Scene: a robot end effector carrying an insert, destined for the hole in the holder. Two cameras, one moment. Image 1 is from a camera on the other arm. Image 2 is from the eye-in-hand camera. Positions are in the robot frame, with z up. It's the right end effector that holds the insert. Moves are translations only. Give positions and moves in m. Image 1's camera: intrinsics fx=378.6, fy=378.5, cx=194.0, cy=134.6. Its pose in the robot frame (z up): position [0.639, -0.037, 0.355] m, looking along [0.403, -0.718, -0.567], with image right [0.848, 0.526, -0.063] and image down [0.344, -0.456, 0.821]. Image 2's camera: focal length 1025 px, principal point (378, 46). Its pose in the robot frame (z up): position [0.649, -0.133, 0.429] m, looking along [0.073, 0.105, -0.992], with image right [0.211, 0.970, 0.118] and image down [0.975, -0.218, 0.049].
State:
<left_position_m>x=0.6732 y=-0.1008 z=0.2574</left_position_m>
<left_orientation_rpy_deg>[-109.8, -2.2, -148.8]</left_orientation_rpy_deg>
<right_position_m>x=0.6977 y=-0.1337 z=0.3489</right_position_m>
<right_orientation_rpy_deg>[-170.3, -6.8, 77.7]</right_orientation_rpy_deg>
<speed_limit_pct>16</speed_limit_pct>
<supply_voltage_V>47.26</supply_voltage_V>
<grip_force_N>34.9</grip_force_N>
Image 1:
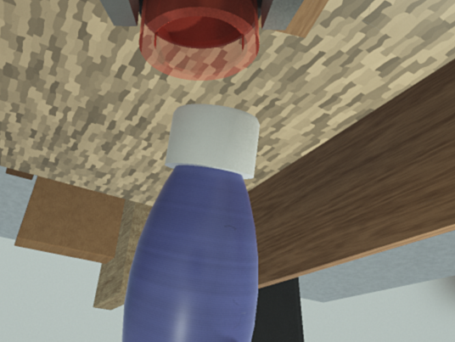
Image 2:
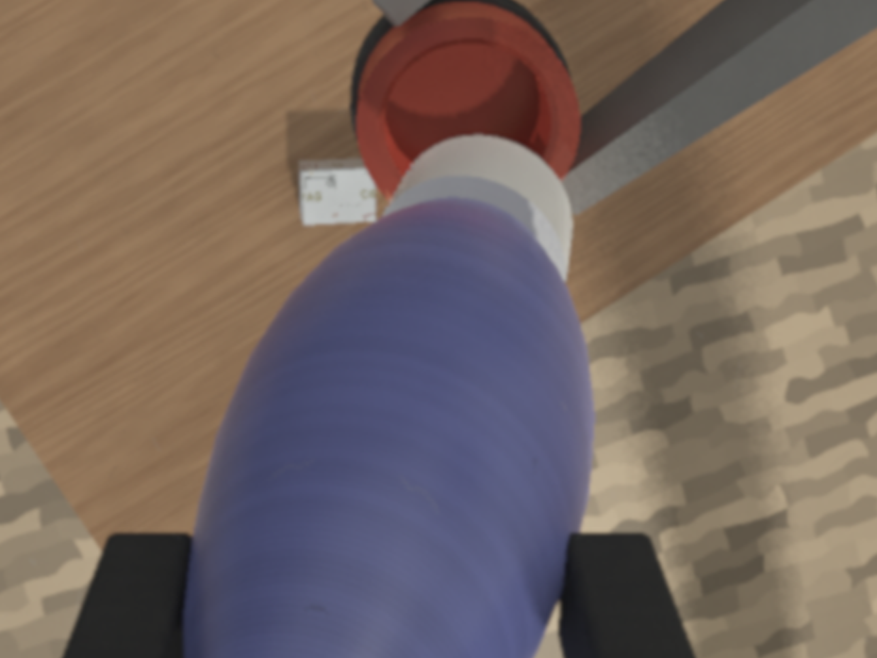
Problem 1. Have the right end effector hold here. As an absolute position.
x=0.6977 y=-0.1337 z=0.3489
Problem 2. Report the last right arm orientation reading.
[-170.3, -6.8, 77.7]
